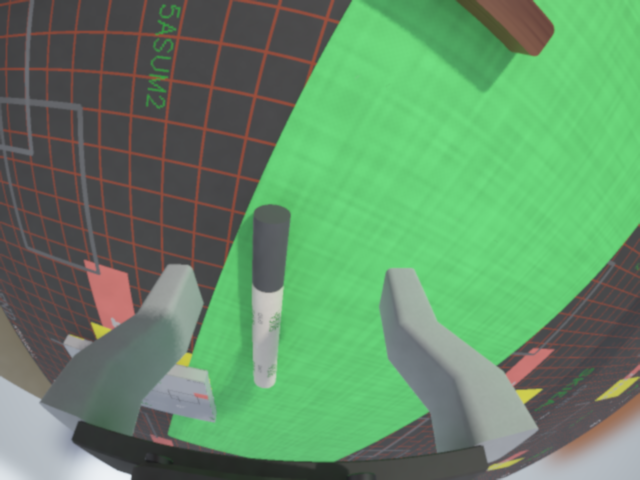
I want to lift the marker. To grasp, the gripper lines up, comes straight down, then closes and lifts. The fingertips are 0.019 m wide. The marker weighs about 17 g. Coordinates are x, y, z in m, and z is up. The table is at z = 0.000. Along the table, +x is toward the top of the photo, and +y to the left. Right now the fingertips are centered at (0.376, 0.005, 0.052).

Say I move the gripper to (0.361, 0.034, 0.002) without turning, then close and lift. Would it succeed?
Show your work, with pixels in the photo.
Open fingertips: (179, 238) and (299, 239)
Their height above the table: 0.002 m
Way in: clear.
The fingers overlap it by 0.014 m from their tips.
Width at the pads: 0.015 m
Once gripped, the pads press on it head-on.
Weight: about 17 g
Center of mass: (266, 319), 0.052 m horizontally from the middle of where it's gripped
The pads can hold that.
Answer: Yes
